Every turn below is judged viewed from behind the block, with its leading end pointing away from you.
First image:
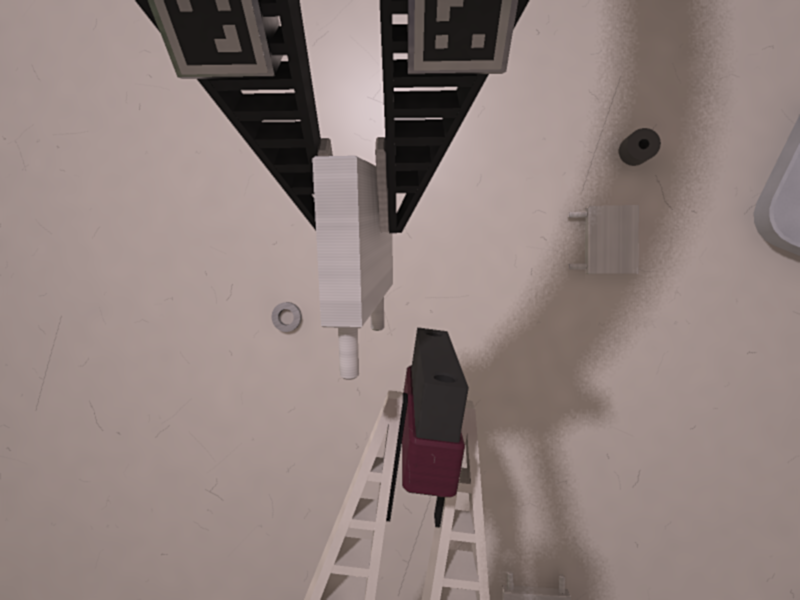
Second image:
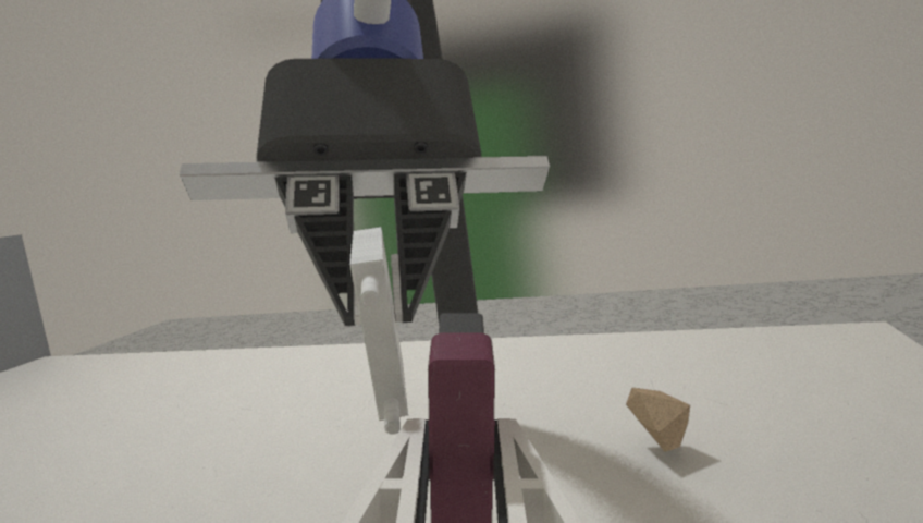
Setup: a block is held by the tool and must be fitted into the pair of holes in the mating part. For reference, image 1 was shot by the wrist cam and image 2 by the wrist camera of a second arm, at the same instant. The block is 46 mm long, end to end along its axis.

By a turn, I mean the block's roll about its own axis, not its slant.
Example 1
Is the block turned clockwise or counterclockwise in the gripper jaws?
Clockwise
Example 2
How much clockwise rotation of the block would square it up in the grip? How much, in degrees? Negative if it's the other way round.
-6
